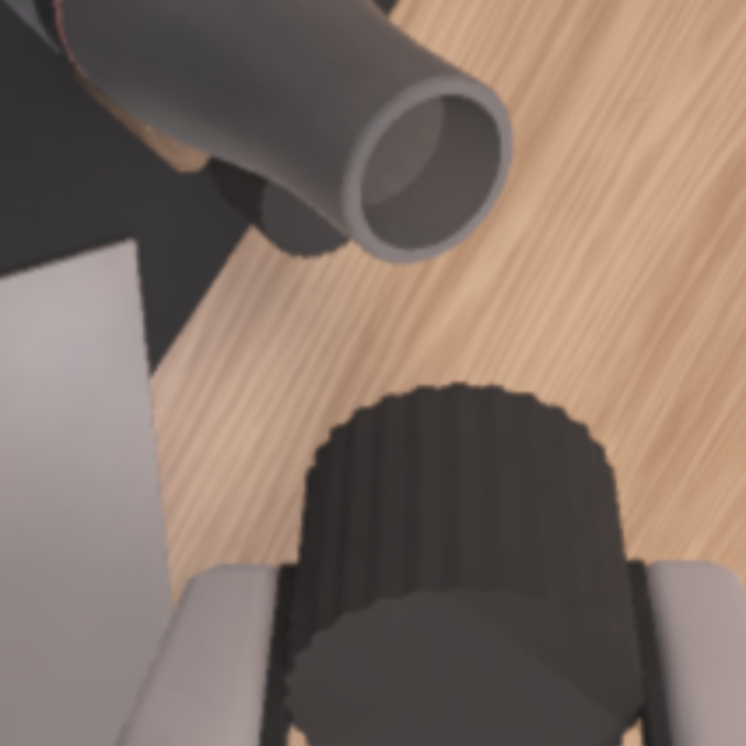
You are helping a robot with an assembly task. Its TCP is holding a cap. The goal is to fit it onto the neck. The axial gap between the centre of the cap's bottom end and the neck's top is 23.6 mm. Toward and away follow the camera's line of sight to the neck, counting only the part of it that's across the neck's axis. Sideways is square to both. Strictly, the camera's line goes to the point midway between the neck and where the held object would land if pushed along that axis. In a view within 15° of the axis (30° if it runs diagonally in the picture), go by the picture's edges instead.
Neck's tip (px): (432, 173)
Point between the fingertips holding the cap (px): (461, 578)
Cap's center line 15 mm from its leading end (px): (462, 658)
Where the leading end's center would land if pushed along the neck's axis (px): (311, 346)

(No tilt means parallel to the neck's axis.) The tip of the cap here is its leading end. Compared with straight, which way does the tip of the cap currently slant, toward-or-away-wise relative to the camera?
Away from the camera
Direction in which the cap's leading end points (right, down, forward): [0.02, -0.60, 0.80]
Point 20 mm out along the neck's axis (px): (572, 274)
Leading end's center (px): (459, 494)
